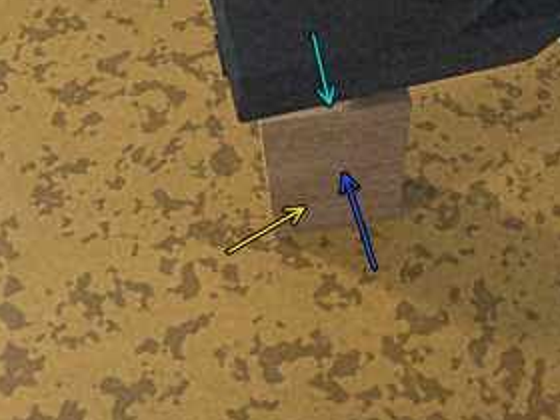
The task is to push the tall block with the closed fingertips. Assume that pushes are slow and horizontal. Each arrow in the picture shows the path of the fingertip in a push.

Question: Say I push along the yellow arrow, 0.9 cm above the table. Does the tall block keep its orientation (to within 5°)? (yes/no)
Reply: yes
